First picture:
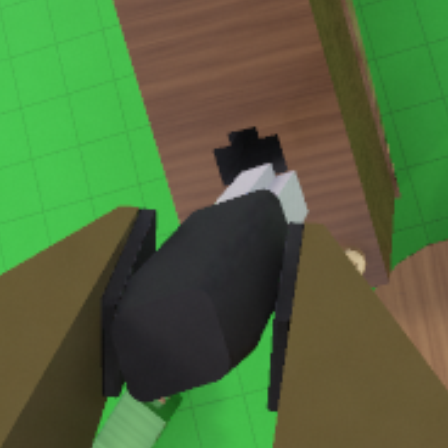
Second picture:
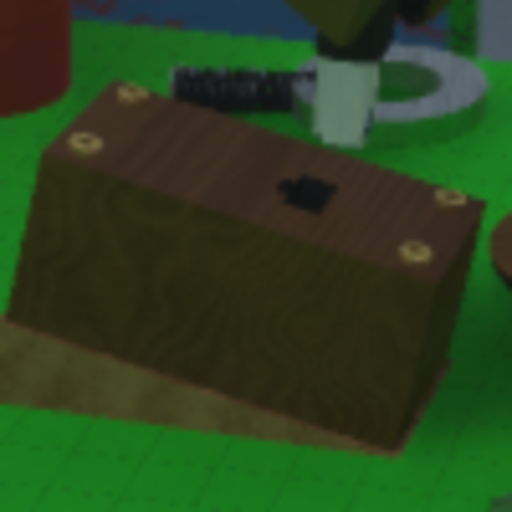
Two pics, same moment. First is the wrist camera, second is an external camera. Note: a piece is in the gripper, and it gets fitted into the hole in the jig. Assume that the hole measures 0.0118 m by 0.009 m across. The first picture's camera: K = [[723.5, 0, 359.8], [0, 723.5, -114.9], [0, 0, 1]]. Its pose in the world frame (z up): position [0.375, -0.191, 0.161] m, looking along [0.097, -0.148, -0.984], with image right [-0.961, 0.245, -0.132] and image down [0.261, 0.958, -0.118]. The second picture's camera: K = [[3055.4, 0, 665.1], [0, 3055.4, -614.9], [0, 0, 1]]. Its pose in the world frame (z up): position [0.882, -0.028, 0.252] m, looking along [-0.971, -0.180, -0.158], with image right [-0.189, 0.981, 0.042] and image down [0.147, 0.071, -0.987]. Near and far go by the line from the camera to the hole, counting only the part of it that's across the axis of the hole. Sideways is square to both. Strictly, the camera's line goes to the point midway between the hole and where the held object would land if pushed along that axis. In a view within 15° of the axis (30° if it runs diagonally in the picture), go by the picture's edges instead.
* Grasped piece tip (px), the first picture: (267, 201)
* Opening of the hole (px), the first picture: (250, 160)
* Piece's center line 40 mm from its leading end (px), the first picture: (174, 338)
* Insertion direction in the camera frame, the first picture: [0.08, -0.08, 0.99]
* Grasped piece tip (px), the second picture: (348, 133)
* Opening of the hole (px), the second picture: (310, 194)
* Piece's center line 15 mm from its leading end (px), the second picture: (354, 47)
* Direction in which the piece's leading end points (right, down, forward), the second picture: [-0.08, 0.98, 0.16]
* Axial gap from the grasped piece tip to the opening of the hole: 10.3 mm
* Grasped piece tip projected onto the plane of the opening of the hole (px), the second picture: (335, 188)
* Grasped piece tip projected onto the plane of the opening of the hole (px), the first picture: (279, 170)

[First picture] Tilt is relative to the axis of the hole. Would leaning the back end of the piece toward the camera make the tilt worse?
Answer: Yes

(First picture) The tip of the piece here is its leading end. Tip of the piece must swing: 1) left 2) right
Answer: 1

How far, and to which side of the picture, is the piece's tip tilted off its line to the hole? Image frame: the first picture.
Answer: 5.5° to the right

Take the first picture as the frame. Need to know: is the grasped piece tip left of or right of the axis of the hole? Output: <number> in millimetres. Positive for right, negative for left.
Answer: 5.3

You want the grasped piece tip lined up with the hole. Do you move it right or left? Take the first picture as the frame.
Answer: Left

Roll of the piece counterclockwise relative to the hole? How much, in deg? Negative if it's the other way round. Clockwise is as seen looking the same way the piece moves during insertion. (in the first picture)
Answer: 4.7

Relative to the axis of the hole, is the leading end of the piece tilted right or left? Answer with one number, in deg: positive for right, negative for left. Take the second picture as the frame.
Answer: 9.1

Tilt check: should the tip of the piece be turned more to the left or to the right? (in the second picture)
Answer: left
